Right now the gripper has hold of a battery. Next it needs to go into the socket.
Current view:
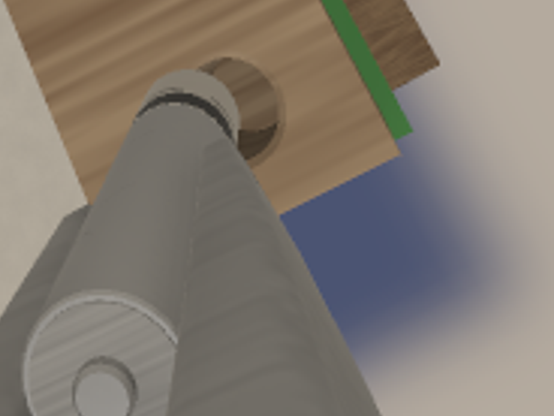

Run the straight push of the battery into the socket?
Not yet. Swing the battery's back end 2.2 deg to the left and 12.8 deg toward the top of the picture, pivoting on its tip. Shift the battery 2.6 mm to the right and 0.5 mm toward the bottom of the picture. Then push it straight in.
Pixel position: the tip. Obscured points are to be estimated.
[190, 117]
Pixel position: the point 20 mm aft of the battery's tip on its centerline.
[164, 201]
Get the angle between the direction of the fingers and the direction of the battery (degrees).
17.8
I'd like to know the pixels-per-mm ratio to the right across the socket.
8.3
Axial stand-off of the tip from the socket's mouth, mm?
Can't tell exactly when looking along the axis: roughly 6 to 18 mm. A look from the side would help.
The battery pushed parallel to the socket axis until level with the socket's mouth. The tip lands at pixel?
[206, 105]
